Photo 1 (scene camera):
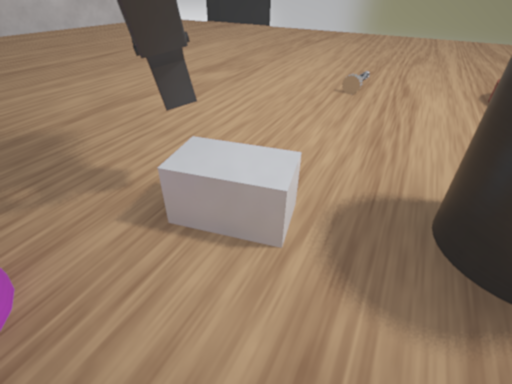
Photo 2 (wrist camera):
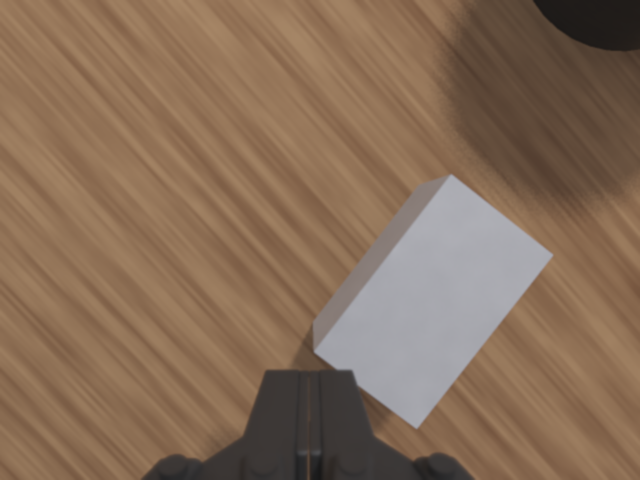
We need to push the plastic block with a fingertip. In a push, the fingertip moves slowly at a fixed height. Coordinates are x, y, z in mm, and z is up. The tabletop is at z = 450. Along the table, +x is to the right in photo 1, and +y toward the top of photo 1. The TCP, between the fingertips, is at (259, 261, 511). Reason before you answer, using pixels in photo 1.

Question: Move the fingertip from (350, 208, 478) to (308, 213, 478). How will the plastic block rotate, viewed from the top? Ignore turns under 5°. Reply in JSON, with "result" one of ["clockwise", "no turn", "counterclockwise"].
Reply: Center of mass: (234, 188)
Path: (347, 202) to (262, 195)
Looking along the push, its line passes 17 mm left of the center of mass.
Pushing on the left turns it clockwise.
Answer: {"result": "clockwise"}
